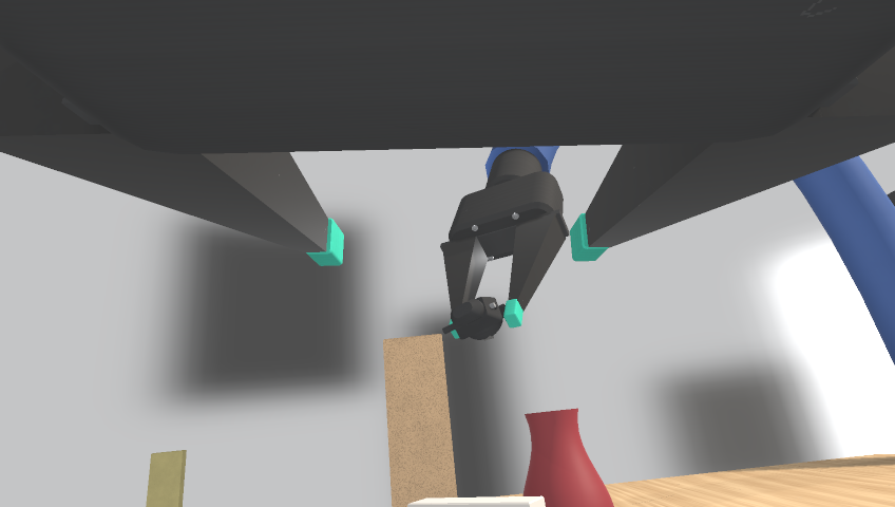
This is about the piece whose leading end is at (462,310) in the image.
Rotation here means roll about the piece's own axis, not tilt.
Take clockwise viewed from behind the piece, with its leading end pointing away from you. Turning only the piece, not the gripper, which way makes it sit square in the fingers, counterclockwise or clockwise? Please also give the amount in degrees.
counterclockwise, 15°
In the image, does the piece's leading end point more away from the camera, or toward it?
toward
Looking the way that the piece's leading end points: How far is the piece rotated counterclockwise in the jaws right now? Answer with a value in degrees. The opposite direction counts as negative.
-15
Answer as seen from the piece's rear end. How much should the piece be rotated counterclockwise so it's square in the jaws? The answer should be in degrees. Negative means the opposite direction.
+15
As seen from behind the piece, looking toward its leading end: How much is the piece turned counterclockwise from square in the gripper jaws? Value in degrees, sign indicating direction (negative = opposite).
-15
